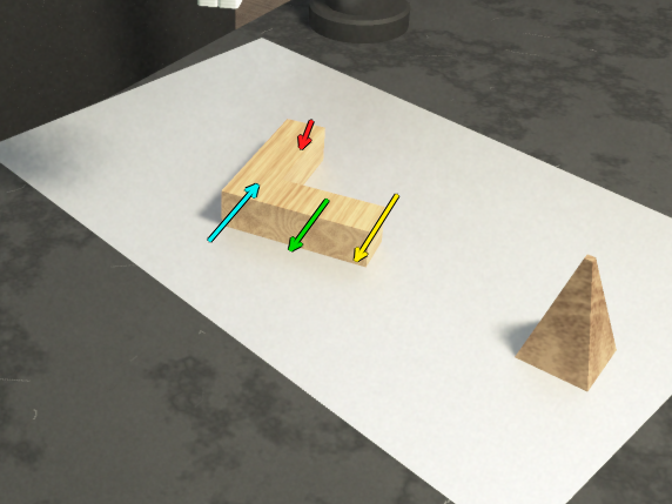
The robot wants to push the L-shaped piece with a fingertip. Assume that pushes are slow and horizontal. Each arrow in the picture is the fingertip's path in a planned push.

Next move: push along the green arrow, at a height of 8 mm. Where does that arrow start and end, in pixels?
From (326, 200) to (291, 249)

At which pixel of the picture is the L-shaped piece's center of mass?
(293, 192)

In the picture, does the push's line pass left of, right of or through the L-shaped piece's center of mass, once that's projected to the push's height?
Right of it

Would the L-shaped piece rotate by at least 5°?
Yes
